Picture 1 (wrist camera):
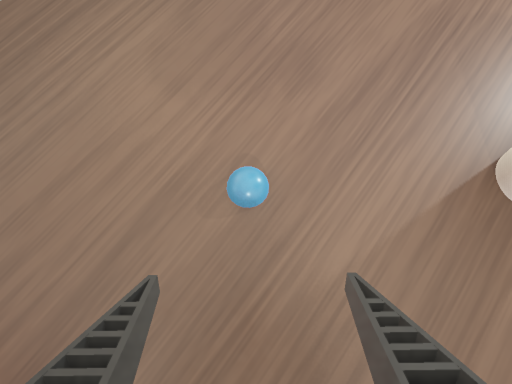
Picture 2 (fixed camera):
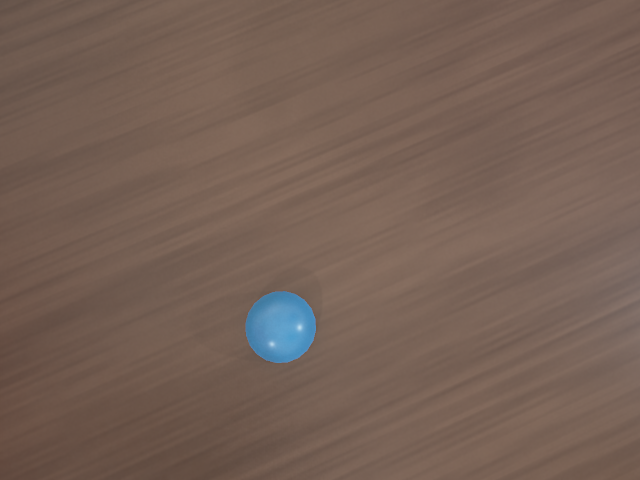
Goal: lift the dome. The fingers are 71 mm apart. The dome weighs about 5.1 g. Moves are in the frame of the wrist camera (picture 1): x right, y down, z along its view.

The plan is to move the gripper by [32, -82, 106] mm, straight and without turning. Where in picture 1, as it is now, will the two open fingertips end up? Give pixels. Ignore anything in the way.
[248, 123] and [350, 123]

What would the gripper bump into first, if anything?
Nothing

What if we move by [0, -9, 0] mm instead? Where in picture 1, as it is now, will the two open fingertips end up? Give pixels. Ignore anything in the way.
[158, 259] and [345, 256]

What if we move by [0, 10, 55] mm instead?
[188, 273] and [318, 271]

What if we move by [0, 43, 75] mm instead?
[194, 321] and [312, 319]

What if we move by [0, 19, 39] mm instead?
[181, 300] and [324, 298]

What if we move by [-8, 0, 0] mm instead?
[137, 283] and [324, 281]

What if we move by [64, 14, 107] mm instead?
[295, 261] and [397, 260]

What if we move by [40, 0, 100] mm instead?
[261, 243] and [366, 242]

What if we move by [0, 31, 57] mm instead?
[188, 311] and [318, 309]
